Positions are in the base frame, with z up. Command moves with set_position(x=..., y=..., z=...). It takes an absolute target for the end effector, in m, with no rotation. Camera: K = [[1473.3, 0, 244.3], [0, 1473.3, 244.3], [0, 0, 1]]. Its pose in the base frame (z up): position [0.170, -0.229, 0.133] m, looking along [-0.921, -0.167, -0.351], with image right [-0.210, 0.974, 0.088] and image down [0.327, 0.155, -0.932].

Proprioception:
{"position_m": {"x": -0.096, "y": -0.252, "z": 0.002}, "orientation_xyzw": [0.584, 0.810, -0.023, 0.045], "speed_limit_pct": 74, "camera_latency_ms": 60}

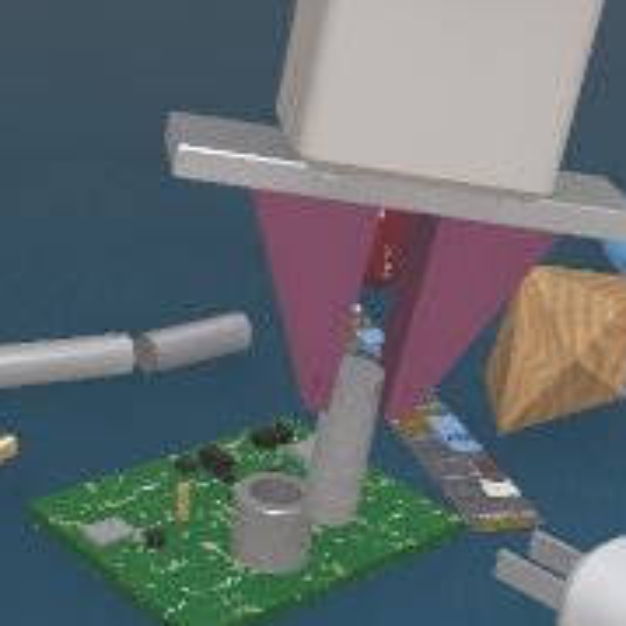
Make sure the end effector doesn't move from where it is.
set_position(x=-0.096, y=-0.252, z=0.002)
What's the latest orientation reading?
[0.584, 0.810, -0.023, 0.045]
